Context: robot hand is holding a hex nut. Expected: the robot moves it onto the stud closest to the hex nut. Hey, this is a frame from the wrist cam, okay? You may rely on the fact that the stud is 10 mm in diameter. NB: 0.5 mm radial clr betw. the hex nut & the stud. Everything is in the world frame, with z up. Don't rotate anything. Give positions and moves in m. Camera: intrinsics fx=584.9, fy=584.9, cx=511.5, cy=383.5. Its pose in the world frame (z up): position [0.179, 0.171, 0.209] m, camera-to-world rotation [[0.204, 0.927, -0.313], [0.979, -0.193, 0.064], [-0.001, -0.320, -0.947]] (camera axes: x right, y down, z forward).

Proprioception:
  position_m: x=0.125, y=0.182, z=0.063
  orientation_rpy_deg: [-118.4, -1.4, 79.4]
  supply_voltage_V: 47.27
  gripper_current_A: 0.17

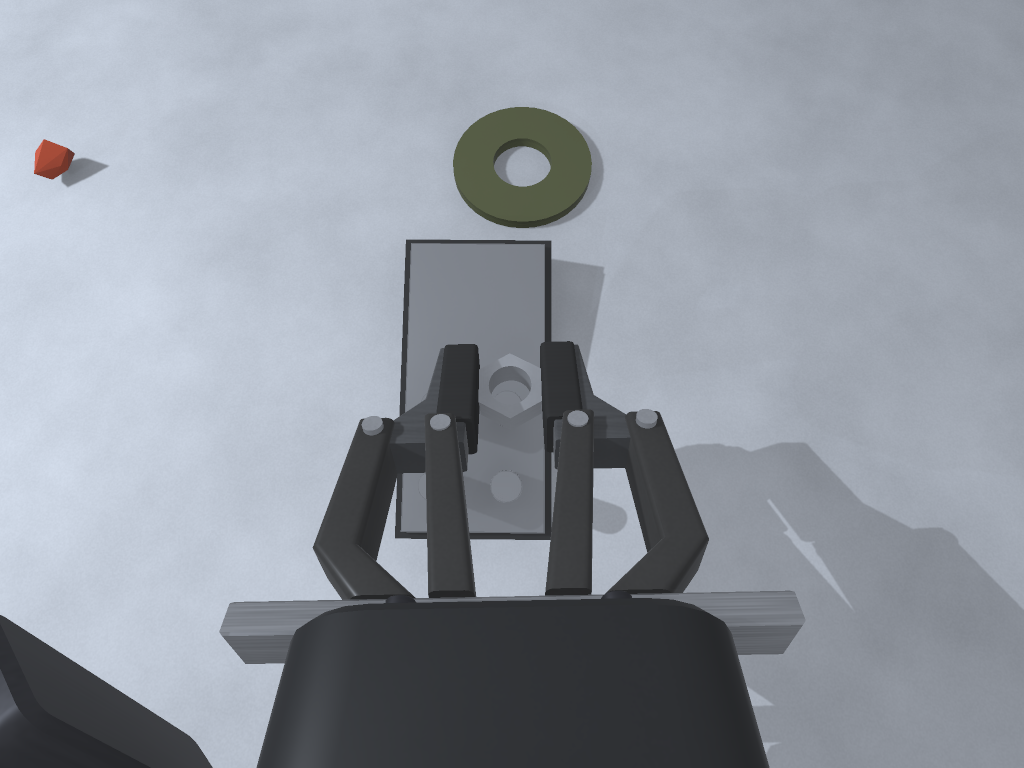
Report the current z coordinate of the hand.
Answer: 0.063
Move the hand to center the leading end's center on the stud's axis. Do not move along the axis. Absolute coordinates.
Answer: x=0.124, y=0.181, z=0.063
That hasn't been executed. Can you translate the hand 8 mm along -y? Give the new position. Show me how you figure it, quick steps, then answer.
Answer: Now at x=0.125, y=0.182, z=0.063
Move by x=0.000, y=-0.008, z=0.000
x: 0.125 + 0.000 = 0.125
y: 0.182 - 0.008 = 0.174
z: 0.063 + 0.000 = 0.063
Answer: x=0.125, y=0.174, z=0.063
